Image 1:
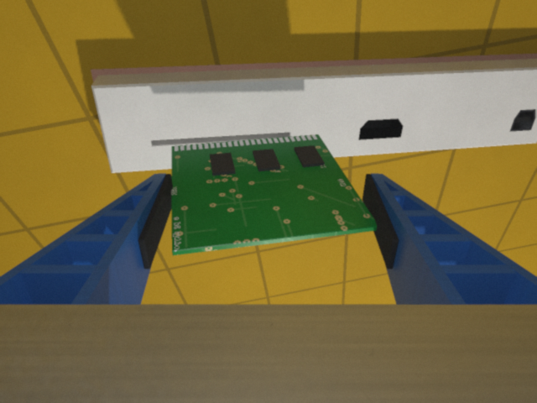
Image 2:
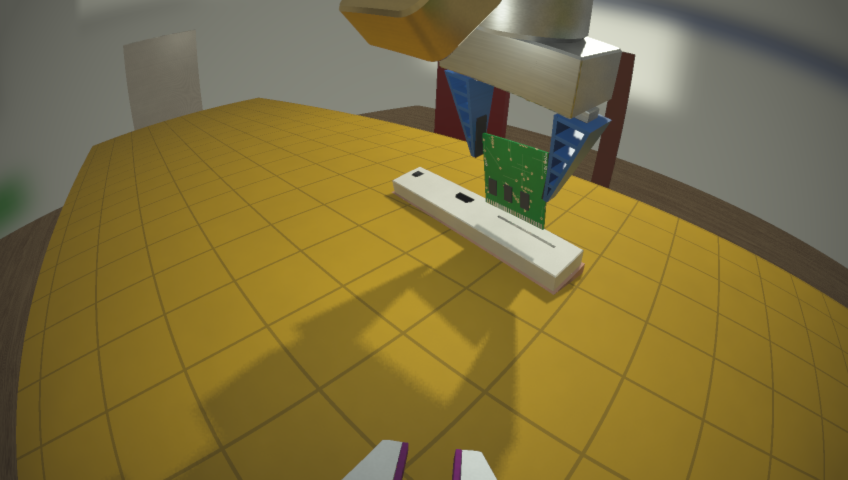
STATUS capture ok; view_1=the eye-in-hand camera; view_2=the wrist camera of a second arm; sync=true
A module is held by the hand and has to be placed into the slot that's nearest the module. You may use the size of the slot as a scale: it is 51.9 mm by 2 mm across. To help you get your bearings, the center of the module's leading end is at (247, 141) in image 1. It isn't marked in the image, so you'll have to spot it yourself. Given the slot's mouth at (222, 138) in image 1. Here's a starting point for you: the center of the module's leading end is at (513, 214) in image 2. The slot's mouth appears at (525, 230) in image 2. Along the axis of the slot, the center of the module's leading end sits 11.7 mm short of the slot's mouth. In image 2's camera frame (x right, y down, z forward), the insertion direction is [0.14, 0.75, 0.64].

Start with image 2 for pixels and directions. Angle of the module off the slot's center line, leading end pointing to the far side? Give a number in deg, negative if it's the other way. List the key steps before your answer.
Leading end at (513, 214)
50 mm back along its center line: (513, 146)
If it were straight, that would be at (513, 148)
The difference has a component of 1.8 px to the far side
At about 0.7 px/mm, that's 1.8 / 0.7 = 2.6 mm
Its back end leans asin(2.6 / 50) = 3° that way, so its leading end points to the near side
=> -3

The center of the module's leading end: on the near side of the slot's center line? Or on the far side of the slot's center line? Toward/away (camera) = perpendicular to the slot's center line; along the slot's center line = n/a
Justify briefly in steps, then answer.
Image 2: leading end at (513, 214), slot at (525, 230)
Image 1: leading end at (247, 141), slot at (222, 138)
Let g be the gap along the axis, d the offset away from image 2's camera, and s the offset to the right in image 2
s ≈ -8.5 mm
In image 2 it looks 10.4 mm out along the axis: 0.78 g + 0.63 d + 0.01 s = 10.4
In image 1 it looks 8.3 mm across the axis (right is positive): 0.54 d - 0.84 s = 8.3
Solving: g = 11.7 mm, d = 2.1 mm
=> Far side

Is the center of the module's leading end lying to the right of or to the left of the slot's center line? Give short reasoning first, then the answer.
Leading end at (513, 214), slot at (525, 230)
Gap along the axis ≈ 11.7 mm
Pushed straight in, it lands at (513, 228)
Its miss has a component of 12.0 px left
Scale that way ≈ 1.41 px/mm
Offset = 12.0 / 1.41 = 8.5 mm
=> Left
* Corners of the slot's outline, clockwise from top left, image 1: (151, 140), (289, 132), (289, 137), (152, 145)
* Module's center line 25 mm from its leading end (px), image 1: (259, 179)
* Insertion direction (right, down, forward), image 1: [-0.16, -0.53, 0.83]
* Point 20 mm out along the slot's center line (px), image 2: (526, 207)
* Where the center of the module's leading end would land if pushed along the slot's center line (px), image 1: (243, 128)

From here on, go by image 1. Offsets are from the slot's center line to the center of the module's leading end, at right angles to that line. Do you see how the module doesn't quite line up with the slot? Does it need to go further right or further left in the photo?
It needs to go further left.
